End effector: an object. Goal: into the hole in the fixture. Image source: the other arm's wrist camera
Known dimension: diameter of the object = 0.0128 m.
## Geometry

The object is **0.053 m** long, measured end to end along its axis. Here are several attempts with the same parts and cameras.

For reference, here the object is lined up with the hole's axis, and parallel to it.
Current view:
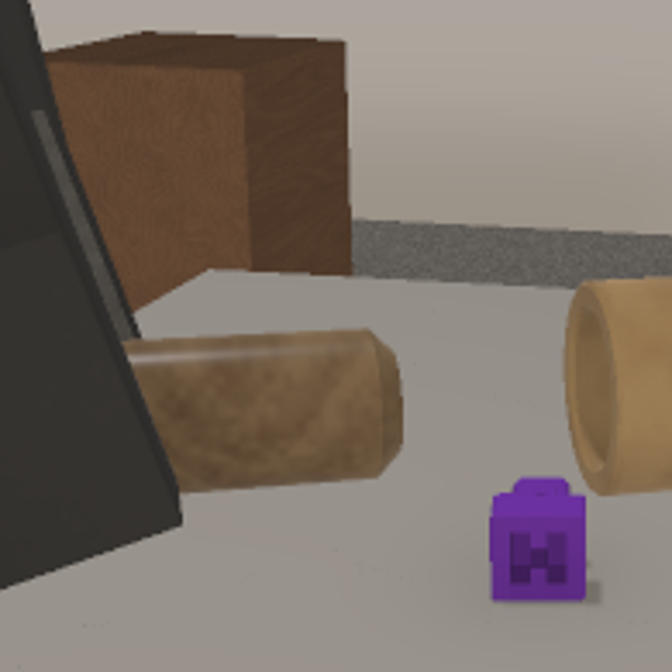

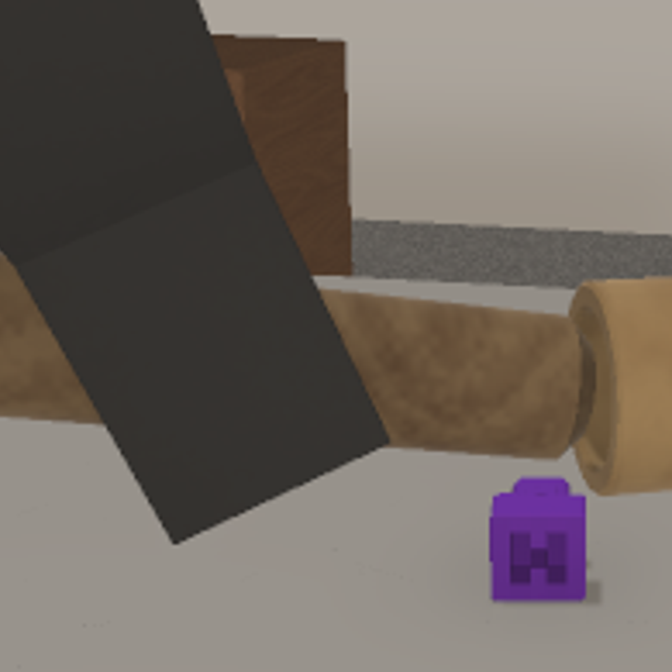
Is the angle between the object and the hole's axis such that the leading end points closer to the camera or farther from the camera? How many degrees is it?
farther, 2.5°

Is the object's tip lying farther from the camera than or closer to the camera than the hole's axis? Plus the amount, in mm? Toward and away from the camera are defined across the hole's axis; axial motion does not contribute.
closer, 0.2 mm

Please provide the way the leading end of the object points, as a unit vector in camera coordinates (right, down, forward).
[0.93, 0.09, 0.36]
